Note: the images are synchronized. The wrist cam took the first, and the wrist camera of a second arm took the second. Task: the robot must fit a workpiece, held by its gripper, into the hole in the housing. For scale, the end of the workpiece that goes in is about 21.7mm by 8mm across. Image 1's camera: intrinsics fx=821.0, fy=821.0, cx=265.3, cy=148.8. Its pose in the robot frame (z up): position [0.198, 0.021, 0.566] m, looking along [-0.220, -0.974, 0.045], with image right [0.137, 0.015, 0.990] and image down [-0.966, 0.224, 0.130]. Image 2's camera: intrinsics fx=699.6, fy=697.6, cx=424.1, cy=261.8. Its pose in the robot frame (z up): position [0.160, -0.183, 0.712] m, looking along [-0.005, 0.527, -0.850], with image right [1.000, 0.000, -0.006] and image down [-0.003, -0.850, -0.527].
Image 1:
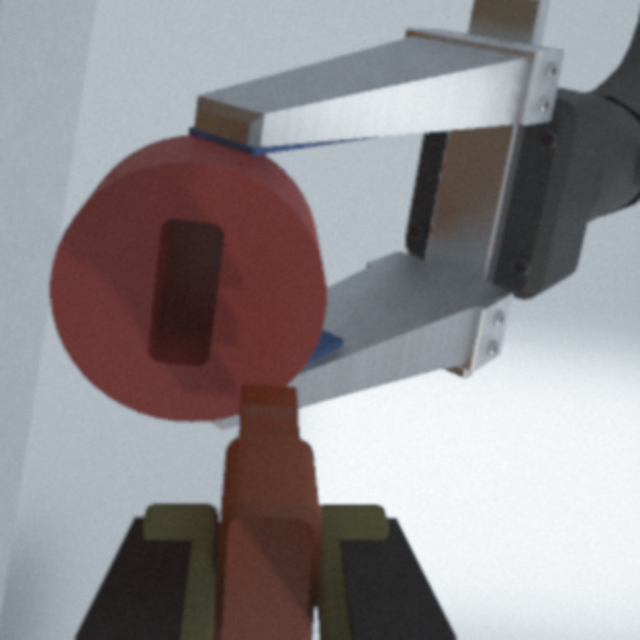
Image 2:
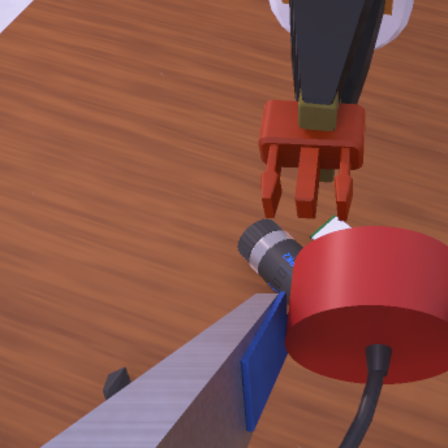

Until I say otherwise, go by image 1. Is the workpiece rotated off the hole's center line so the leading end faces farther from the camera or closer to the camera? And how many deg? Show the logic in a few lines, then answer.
Leading end at [265, 446]
30 mm back along its center line: [265, 605]
If it were straight, that would be at [265, 605]
The difference has a component of 0.0 px farther from the camera
At about 7.85 px/mm, that's 0.0 / 7.85 = 0.0 mm
Its rear end leans asin(0.0 / 30) = 0° that way
Answer: 0°

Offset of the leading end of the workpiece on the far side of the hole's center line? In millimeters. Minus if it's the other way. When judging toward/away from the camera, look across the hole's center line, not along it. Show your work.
Image 1: leading end at [265, 446], hole at [185, 294]
Image 2: leading end at [305, 209], hole at [381, 276]
Let g be the gap along the axis, d the offset away from image 1's camera, and s the offset to the right in image 1
s ≈ 14.0 mm
In image 1 it looks 18.5 mm out along the axis: 0.4 g + 0.91 d - 0.13 s = 18.5
In image 2 it looks 15.1 mm out along the axis: 0.85 g - 0.02 d + 0.52 s = 15.1
Solving: g = 9.6 mm, d = 18.1 mm
Answer: +18.1

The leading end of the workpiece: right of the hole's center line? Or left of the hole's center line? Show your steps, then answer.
Leading end at [265, 446], hole at [185, 294]
Gap along the axis ≈ 9.7 mm
Pushed straight in, it lands at [265, 410]
Its miss has a component of 91.2 px right
Scale that way ≈ 6.53 px/mm
Offset = 91.2 / 6.53 = 14.0 mm
Answer: right

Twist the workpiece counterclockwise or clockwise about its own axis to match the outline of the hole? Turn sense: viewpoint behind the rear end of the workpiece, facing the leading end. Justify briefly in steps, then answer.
Across its leading end, its midline runs from [237, 445] to [292, 448]
Matched to the hole, that would run from [237, 443] to [292, 450]
So it's rolled about 4° counterclockwise
Answer: clockwise

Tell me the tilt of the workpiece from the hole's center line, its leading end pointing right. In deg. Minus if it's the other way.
0

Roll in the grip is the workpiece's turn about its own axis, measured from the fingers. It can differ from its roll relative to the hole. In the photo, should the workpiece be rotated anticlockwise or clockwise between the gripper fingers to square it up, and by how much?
It should be rotated 3° anticlockwise between the fingers.

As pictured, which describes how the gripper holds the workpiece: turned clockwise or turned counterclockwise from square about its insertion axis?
It's held turned clockwise from square.
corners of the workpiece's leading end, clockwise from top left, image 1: [241, 383], [297, 386], [288, 507], [234, 504]
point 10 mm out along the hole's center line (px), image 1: [178, 322]
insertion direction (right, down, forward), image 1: [0.00, -0.22, 0.97]
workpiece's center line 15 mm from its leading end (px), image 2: [310, 161]
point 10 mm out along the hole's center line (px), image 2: [382, 243]
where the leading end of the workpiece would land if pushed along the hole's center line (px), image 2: [301, 243]
